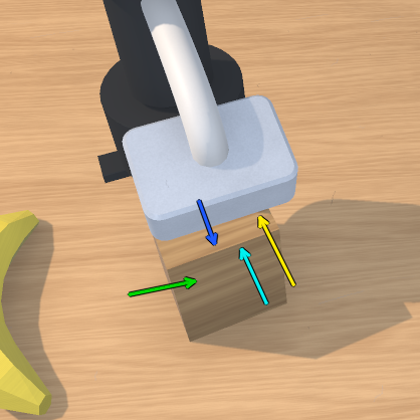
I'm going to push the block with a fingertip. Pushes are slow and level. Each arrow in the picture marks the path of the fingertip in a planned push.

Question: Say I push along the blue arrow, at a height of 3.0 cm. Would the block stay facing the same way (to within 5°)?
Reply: Yes
